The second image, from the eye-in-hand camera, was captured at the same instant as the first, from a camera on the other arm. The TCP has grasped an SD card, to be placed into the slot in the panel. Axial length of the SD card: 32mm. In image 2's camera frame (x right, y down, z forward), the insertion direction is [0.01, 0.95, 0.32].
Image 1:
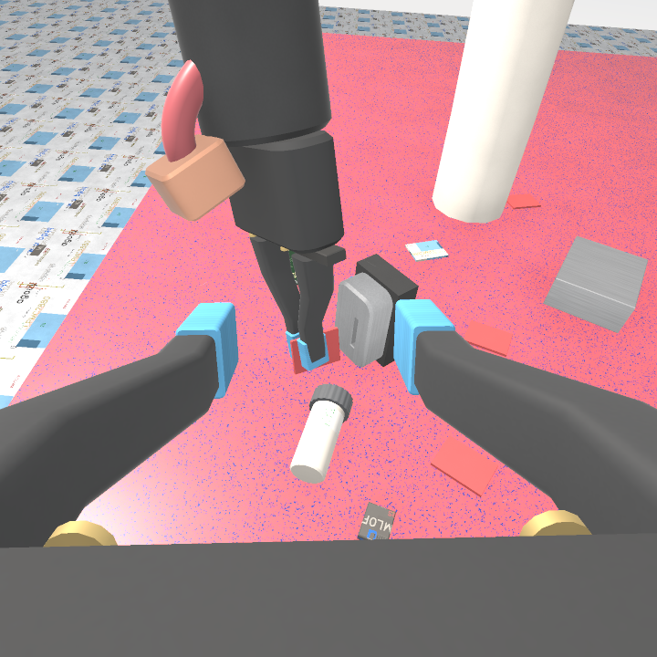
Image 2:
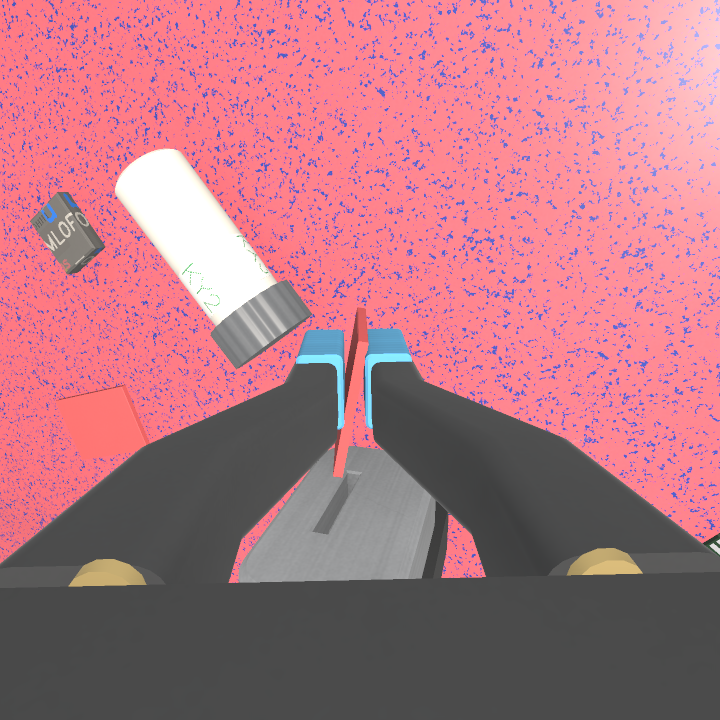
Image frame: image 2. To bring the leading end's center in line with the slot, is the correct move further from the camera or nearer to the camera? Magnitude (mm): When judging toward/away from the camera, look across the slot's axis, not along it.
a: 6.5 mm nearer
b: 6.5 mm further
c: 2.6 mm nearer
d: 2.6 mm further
c
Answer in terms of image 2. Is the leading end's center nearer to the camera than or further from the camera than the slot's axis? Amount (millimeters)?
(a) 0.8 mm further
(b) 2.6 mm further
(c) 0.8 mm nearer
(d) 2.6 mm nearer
b
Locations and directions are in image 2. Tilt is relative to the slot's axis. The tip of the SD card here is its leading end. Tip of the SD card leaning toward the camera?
No
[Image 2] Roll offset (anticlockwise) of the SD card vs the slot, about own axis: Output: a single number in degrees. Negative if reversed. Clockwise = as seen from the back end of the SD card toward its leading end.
18
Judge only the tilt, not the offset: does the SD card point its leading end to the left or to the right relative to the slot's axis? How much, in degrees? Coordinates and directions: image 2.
11° left
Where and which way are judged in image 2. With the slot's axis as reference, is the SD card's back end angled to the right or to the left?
right
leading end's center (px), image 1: (338, 343)
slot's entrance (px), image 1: (353, 332)
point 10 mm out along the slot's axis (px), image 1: (341, 338)
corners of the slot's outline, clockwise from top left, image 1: (354, 317), (357, 320), (353, 347), (350, 344)
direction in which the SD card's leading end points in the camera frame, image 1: [0.90, -0.27, 0.33]
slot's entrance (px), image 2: (338, 498)
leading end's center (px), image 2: (339, 447)
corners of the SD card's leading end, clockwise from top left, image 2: (336, 422), (344, 423), (342, 478), (332, 476)
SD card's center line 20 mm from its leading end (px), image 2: (353, 372)
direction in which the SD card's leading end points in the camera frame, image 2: [-0.17, 0.91, 0.37]
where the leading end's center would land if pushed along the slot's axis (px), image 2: (340, 492)
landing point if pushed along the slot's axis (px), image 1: (353, 335)
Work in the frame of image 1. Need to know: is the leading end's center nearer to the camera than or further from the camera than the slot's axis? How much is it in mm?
2.0 mm further
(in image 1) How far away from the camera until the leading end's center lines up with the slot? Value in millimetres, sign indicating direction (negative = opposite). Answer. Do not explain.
-2.0
